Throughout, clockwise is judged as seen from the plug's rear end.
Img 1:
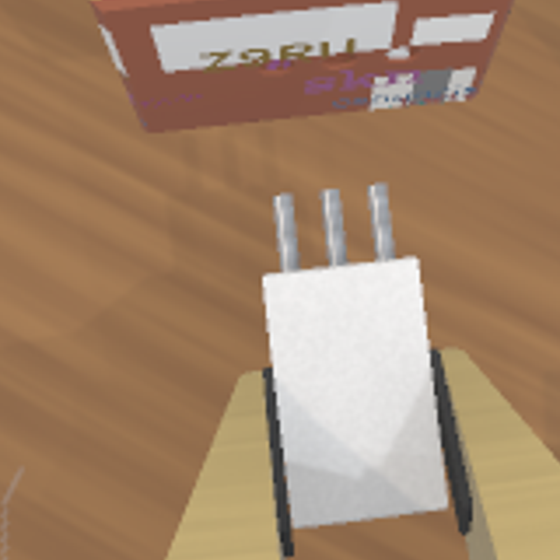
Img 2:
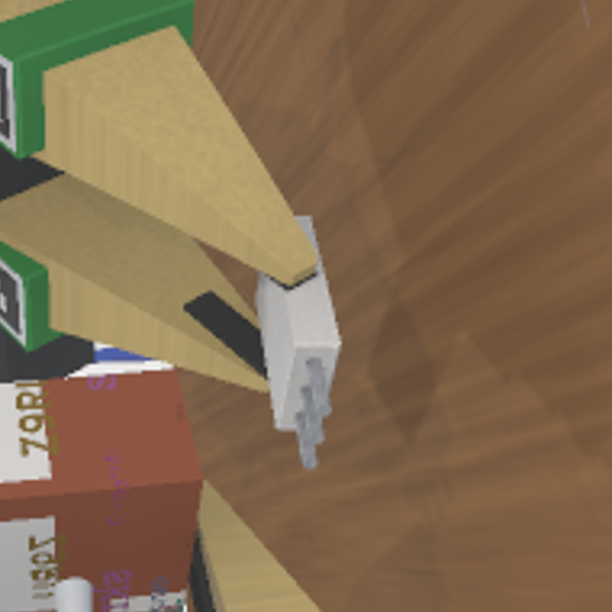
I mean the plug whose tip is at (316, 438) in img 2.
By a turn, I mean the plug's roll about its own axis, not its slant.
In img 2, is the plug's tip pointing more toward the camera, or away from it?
Toward

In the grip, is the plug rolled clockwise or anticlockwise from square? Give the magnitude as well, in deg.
0°
